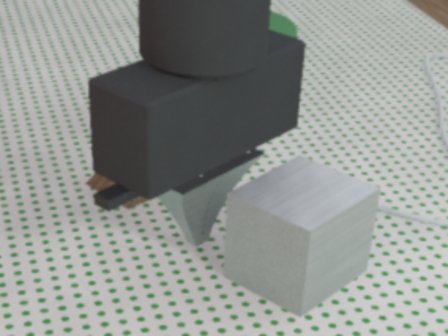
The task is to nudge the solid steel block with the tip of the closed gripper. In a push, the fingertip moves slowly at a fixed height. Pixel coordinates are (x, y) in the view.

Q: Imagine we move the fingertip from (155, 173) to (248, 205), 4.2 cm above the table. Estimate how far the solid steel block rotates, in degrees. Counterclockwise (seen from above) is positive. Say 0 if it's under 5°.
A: 10
